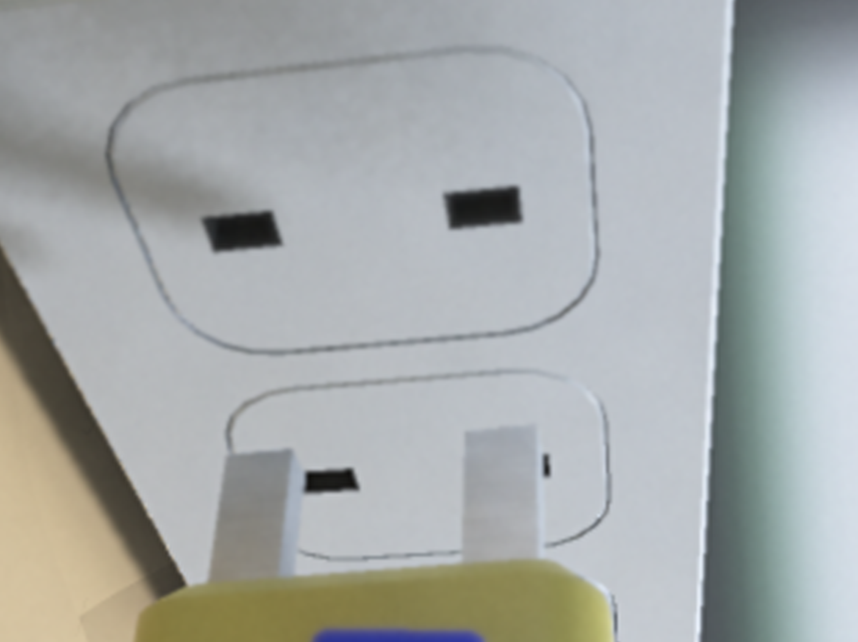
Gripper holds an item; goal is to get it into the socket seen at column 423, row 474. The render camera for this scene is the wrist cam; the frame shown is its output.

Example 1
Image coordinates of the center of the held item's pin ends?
[383, 449]
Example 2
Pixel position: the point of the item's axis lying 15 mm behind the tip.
[373, 594]
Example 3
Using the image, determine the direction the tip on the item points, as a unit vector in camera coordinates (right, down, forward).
[0.04, -0.84, 0.54]
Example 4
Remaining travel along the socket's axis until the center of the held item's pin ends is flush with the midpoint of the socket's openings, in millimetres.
16.7 mm
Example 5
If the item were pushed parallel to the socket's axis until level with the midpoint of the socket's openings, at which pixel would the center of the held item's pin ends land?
[389, 313]
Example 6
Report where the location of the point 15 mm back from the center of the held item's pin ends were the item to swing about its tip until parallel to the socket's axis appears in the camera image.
[376, 591]
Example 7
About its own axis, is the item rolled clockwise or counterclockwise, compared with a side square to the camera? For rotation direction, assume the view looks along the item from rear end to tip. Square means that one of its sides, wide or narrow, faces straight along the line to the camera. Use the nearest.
counterclockwise
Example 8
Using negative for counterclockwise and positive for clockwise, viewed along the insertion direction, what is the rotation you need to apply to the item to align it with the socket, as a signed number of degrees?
+3°
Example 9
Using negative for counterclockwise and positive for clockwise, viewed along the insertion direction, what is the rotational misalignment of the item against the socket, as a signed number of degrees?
-3°
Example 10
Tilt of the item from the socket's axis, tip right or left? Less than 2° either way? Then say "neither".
neither
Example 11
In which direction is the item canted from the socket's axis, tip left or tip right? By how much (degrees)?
right, 1°
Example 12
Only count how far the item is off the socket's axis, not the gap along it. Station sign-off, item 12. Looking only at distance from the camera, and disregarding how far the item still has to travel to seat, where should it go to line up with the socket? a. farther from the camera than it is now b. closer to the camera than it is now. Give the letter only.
a
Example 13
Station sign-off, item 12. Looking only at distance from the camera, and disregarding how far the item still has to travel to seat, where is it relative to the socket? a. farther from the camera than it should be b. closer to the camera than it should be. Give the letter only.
b
